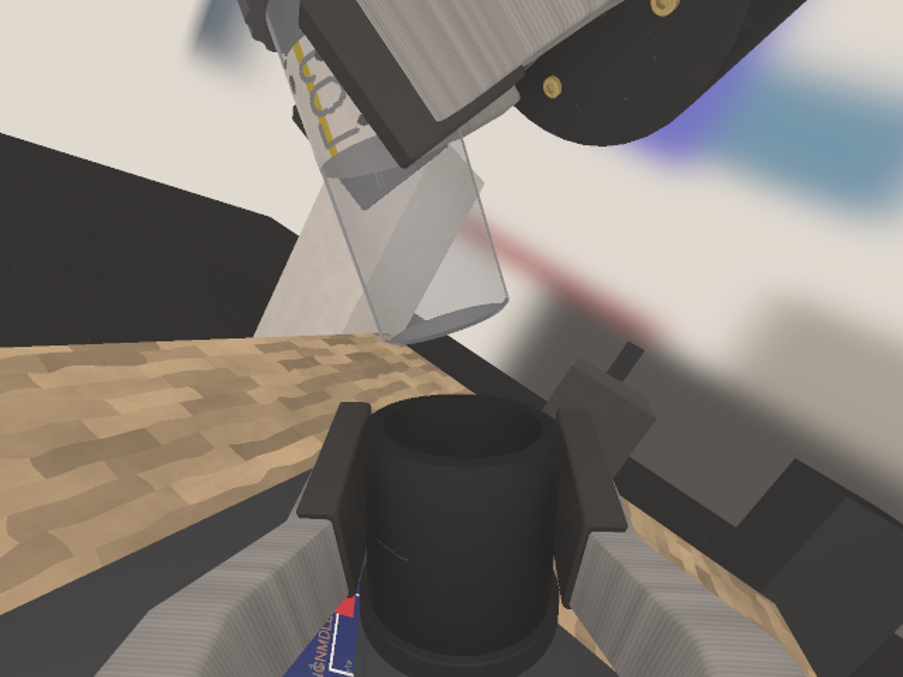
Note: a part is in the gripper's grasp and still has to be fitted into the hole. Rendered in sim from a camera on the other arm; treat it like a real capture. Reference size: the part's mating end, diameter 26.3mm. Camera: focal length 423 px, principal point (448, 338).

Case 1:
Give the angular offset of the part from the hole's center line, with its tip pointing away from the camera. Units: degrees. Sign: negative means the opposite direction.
3.1
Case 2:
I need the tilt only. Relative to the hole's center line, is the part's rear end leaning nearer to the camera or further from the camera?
nearer
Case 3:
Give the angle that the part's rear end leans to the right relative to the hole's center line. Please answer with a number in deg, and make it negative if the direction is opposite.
-18.5
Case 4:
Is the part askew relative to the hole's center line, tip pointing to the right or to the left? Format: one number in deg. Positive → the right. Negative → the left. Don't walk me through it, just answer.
18.5
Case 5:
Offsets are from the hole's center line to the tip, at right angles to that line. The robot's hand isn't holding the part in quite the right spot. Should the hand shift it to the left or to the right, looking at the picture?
It should shift it to the right.
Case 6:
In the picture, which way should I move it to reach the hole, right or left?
right
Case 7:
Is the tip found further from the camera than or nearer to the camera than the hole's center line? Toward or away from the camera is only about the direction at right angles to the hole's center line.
further
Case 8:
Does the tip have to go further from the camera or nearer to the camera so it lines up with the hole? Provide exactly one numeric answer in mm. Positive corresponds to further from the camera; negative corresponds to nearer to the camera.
-10.3
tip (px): (446, 322)
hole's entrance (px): (462, 422)
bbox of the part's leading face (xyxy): [389, 303, 504, 345]
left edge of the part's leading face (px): (390, 340)
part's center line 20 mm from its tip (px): (414, 223)
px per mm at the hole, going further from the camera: 2.0
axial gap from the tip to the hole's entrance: 16.7 mm
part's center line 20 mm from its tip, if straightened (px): (448, 218)
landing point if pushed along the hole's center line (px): (445, 403)
